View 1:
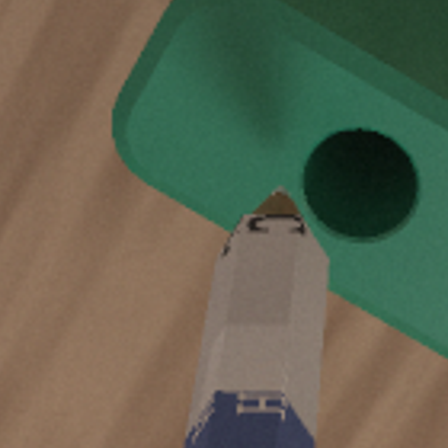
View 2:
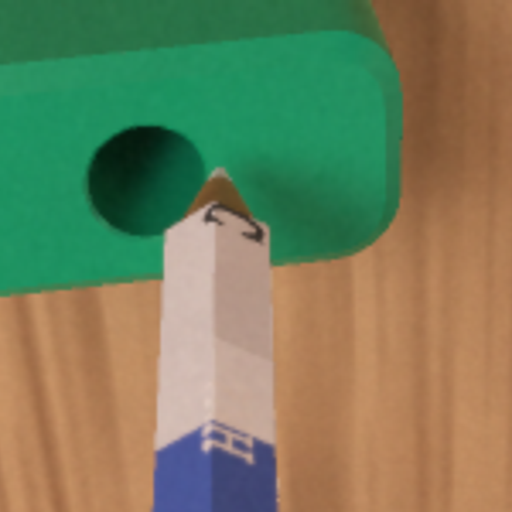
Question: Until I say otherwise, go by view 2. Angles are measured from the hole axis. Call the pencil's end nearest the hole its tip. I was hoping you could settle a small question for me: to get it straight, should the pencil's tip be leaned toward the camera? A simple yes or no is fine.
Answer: Yes
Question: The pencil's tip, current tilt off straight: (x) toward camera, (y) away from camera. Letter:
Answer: y
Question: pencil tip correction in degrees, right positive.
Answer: -7
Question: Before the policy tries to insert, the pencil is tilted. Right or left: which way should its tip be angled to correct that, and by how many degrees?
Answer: Left, 7 degrees
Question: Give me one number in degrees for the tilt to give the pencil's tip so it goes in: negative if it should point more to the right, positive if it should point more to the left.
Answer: +7°
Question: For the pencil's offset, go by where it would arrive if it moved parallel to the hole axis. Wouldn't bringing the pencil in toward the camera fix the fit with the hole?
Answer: No
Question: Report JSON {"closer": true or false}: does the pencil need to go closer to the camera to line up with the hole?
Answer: {"closer": false}
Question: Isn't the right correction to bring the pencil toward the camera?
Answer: No
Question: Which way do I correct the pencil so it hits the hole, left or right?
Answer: left
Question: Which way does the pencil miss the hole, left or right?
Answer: right
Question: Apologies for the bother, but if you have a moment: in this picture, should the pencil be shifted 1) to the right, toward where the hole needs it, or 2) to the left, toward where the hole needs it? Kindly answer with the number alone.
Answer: 2
